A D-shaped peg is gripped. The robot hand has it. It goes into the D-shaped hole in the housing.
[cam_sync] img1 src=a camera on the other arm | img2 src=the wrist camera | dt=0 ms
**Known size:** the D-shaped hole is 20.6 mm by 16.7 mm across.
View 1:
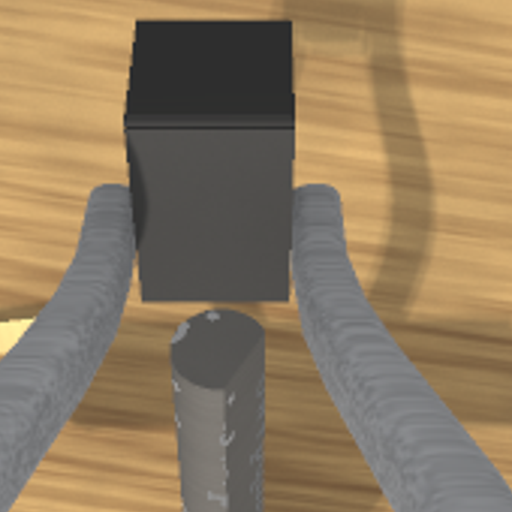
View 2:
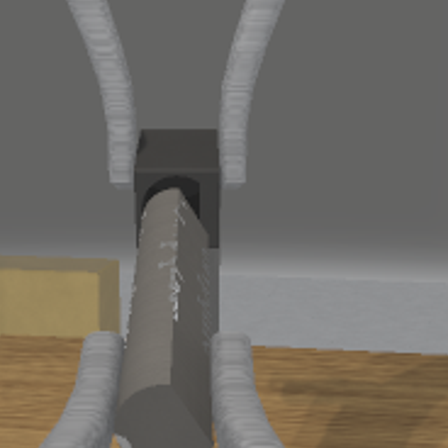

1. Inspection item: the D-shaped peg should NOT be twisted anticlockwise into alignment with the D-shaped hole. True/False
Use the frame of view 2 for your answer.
True
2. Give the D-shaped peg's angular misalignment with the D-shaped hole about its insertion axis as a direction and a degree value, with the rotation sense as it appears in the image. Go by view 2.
anticlockwise 29.9 deg
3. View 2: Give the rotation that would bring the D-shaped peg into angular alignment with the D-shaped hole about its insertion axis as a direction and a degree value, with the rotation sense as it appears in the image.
clockwise 29.9 deg
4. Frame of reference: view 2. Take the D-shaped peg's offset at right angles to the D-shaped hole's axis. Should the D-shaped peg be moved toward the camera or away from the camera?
away from the camera
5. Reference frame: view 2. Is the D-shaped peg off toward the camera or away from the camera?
toward the camera
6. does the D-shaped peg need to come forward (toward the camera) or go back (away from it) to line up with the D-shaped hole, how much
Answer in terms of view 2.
back, 5.1 mm
